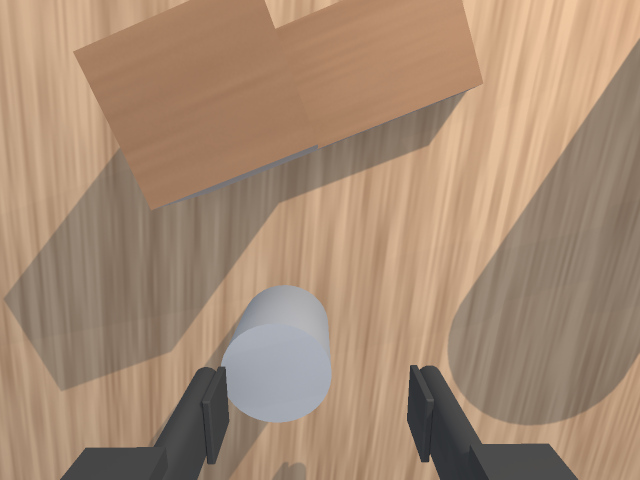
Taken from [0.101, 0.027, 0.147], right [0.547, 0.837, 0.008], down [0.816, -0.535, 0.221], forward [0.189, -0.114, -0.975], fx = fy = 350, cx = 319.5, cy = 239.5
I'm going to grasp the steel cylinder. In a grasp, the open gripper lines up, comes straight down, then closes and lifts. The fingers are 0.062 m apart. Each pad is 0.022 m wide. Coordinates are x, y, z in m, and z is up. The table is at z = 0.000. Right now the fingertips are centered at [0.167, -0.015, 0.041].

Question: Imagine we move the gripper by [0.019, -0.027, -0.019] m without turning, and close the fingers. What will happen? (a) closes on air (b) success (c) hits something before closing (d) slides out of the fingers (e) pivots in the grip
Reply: a

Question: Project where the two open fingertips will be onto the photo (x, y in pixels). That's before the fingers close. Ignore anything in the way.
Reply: [215, 428] and [364, 427]

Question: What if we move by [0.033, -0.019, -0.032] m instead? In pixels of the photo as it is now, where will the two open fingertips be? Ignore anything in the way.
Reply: [253, 420] and [389, 419]

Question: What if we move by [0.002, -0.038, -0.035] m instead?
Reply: [180, 388] and [317, 386]

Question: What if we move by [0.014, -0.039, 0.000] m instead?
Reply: [164, 475] and [334, 473]

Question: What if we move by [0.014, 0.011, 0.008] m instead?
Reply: [275, 426] and [466, 424]
